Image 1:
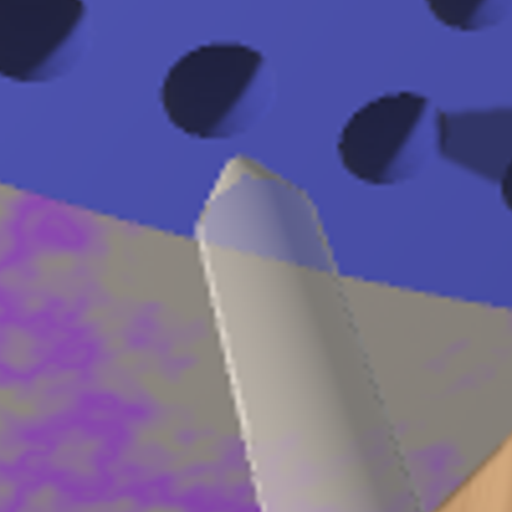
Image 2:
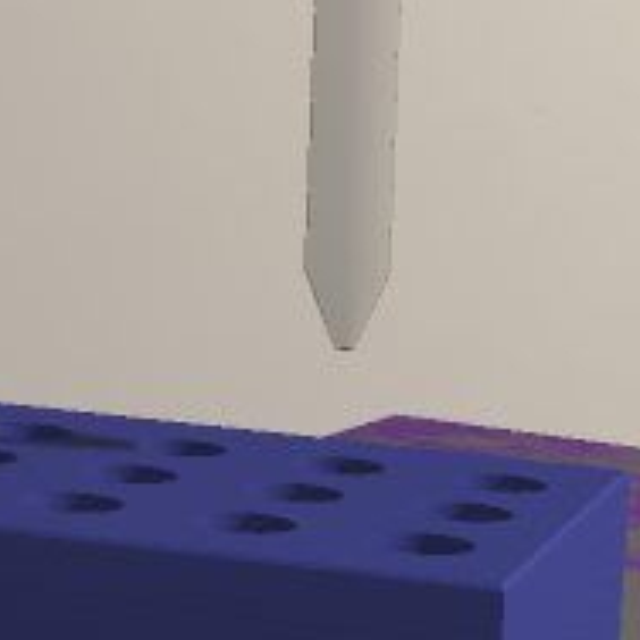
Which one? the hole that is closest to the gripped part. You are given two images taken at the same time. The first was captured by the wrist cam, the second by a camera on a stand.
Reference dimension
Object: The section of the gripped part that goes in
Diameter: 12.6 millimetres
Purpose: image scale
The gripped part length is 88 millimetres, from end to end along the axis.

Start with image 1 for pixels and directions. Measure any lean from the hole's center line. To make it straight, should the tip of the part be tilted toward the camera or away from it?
The tip should be tilted 2° away from the camera.
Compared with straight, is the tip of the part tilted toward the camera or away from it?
The tip is tilted 2° toward the camera.
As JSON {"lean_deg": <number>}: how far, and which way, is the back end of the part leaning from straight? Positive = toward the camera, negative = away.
{"lean_deg": -2}
